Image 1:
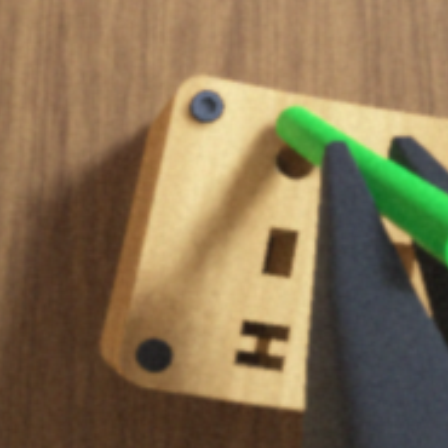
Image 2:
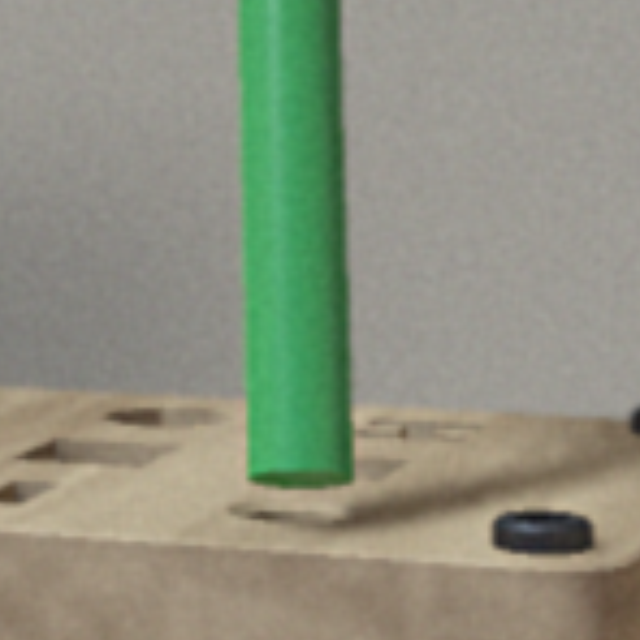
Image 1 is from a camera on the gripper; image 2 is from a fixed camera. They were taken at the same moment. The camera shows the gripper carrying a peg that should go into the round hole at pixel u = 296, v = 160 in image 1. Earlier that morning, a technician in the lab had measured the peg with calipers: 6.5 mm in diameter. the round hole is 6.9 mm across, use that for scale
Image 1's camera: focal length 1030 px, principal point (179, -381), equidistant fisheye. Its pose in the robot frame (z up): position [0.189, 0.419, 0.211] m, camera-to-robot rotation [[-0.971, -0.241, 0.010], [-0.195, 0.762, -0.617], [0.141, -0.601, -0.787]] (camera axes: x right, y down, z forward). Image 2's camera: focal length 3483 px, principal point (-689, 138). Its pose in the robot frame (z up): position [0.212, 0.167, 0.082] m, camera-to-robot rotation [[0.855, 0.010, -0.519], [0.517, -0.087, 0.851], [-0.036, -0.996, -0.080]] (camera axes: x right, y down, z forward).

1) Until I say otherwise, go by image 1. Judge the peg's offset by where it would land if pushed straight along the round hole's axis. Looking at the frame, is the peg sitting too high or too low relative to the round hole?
Too high
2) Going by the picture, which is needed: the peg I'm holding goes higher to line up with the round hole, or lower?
lower
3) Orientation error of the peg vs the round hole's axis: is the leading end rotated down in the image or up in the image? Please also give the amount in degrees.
up, 21.4°
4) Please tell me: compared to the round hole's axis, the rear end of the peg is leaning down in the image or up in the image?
down
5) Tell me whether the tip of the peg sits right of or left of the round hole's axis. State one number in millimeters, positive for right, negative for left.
-0.9
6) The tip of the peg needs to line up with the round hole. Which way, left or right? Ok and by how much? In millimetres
right, 0.9 mm
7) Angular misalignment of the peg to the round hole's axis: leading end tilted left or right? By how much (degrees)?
left, 2.1°
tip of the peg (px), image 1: (294, 124)
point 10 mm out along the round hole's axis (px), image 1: (312, 152)
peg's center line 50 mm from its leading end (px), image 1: (407, 202)
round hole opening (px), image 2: (293, 510)
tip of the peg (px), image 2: (301, 479)
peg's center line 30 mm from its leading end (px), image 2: (289, 27)
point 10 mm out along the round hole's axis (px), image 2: (290, 357)
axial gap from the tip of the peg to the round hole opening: 3.1 mm
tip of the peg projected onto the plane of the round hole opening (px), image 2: (301, 528)
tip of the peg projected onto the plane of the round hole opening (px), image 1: (290, 127)
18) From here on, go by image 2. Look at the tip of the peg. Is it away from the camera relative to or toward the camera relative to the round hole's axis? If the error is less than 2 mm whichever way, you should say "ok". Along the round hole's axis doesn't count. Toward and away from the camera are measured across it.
toward
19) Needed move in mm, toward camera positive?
-5.9 mm
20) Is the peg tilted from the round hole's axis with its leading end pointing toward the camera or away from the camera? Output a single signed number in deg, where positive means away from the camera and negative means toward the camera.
-21.5
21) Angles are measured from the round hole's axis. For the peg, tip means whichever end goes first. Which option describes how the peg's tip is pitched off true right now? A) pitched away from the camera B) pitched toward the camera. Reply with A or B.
B
